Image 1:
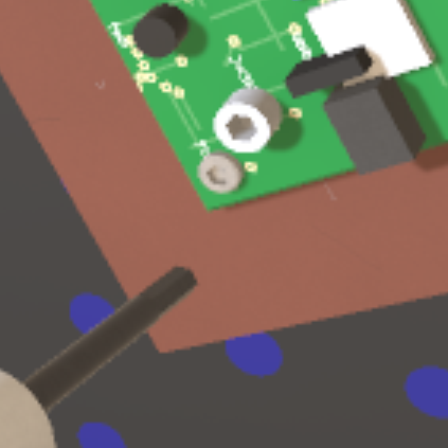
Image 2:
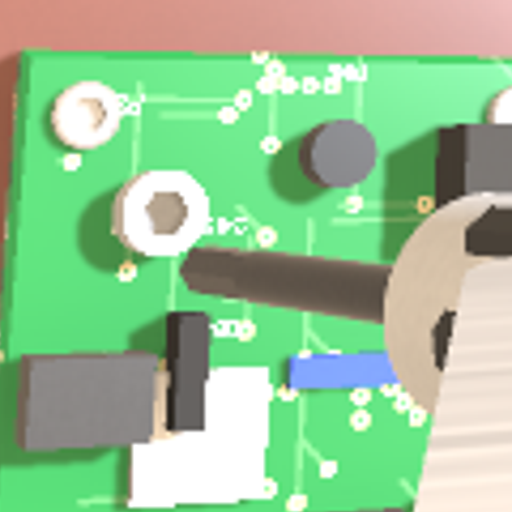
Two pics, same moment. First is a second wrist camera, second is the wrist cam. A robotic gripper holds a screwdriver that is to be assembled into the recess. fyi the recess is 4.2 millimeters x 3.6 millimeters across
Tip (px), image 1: (183, 279)
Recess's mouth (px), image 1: (241, 128)
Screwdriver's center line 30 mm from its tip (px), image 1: (51, 383)
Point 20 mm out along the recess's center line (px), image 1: (186, 199)
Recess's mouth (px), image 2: (165, 213)
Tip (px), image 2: (200, 268)
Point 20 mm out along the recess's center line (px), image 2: (216, 217)
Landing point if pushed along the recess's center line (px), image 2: (116, 253)
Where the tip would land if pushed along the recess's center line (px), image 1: (278, 146)

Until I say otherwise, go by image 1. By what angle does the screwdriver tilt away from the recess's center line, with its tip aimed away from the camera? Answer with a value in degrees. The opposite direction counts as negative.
6.8

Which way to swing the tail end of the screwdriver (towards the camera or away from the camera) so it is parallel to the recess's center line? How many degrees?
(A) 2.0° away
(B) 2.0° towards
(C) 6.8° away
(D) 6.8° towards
C

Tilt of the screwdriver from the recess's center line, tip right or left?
Right

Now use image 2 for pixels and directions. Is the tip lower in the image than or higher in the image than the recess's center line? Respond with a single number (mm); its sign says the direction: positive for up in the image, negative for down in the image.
-3.2

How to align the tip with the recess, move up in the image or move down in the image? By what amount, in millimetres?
Up, 3.2 mm
